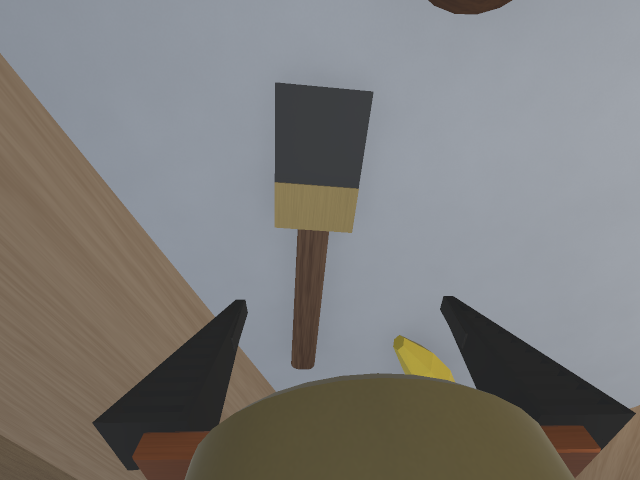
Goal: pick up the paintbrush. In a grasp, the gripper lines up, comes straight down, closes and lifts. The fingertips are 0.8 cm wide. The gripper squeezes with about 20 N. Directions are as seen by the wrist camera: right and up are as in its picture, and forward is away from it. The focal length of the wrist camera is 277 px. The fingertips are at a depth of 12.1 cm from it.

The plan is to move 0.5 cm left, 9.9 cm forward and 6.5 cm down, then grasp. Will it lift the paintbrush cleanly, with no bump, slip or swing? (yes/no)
yes

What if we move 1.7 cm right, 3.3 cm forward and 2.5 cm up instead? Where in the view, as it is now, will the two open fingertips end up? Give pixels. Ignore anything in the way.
(293, 247) and (446, 244)

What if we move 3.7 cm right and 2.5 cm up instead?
(330, 249) and (525, 245)

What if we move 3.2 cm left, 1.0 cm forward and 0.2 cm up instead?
(185, 297) and (364, 294)

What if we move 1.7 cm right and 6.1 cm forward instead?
(297, 283) and (426, 281)

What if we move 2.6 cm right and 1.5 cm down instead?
(306, 340) and (500, 337)

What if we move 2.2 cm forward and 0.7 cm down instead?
(258, 309) and (422, 307)

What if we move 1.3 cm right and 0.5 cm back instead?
(273, 309) and (476, 305)

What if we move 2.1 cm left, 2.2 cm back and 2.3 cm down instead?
(170, 386) and (408, 381)
